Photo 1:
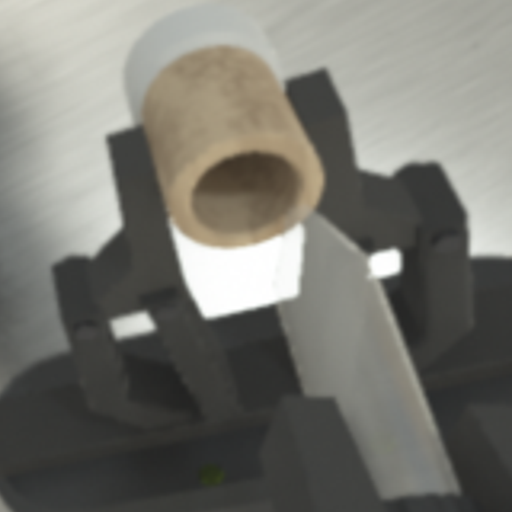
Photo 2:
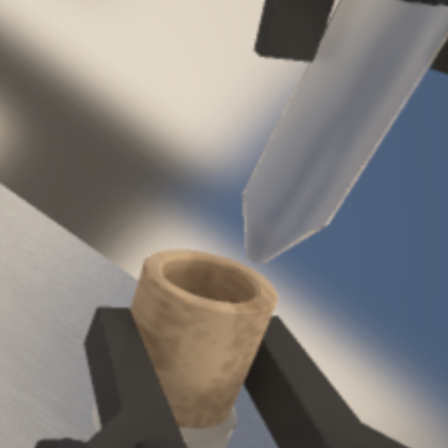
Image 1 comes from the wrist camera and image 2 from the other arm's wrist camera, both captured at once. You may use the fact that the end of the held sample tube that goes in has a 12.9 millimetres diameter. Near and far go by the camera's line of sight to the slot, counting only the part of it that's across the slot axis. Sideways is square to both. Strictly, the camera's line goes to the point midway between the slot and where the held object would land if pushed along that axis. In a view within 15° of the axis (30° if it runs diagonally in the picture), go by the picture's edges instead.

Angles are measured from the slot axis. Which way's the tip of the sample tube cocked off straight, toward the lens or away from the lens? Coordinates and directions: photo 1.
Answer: Toward

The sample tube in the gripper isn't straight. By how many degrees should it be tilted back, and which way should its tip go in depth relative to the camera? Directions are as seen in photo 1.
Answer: 13°, tip away from the camera

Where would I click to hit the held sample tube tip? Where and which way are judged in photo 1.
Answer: [298, 212]

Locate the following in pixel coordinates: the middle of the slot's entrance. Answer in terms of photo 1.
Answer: [244, 196]

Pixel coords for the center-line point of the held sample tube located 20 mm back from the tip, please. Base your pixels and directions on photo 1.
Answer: [338, 327]

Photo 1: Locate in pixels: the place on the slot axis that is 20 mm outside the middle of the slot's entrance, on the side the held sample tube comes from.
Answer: [279, 284]

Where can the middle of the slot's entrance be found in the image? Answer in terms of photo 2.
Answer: [208, 277]

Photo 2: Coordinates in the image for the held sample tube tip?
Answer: [256, 257]

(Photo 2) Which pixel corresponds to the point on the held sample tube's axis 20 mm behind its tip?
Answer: [309, 162]

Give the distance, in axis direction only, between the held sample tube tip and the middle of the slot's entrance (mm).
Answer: 5

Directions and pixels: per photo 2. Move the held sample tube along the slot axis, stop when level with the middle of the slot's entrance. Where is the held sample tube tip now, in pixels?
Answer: [246, 282]

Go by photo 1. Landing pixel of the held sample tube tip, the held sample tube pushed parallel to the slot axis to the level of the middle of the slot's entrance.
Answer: [289, 190]
